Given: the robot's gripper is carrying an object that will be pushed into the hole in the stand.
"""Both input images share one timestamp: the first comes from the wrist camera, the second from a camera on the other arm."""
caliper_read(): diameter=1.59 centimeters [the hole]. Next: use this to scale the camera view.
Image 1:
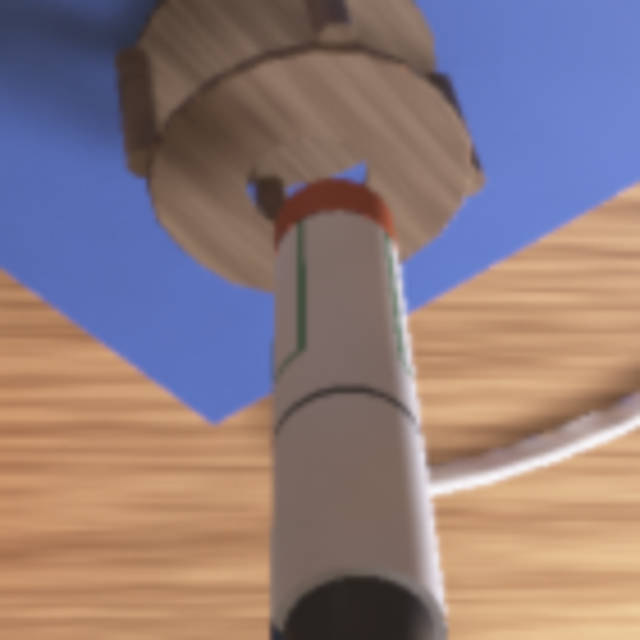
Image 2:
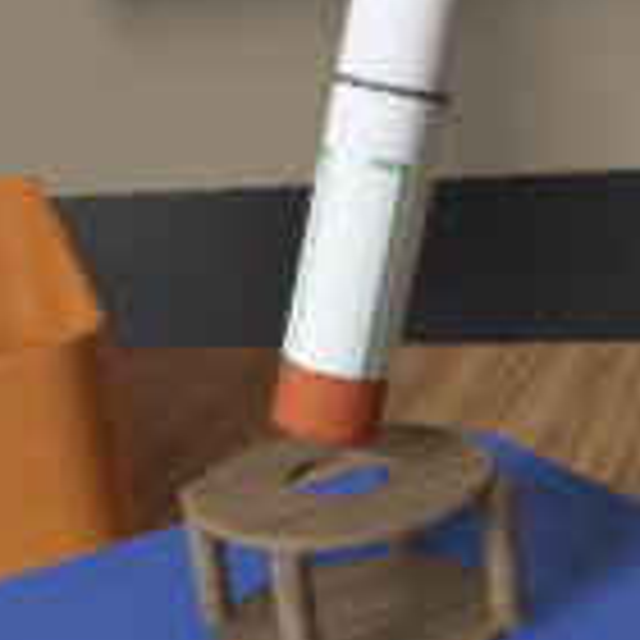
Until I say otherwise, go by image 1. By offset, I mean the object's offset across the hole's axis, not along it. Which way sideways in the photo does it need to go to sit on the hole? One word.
left
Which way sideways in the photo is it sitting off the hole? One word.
right
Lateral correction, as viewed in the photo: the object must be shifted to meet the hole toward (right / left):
Left
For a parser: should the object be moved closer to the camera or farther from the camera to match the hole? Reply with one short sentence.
It should be moved closer to the camera.
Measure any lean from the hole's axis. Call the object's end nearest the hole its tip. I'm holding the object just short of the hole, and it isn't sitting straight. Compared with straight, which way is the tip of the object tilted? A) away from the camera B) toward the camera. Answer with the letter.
A
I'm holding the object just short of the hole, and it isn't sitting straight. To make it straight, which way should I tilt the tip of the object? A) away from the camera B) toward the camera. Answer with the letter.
B
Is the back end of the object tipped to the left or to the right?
left
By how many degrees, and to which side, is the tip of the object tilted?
4.8° to the right
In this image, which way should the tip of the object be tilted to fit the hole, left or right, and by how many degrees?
Left, 4.8 degrees
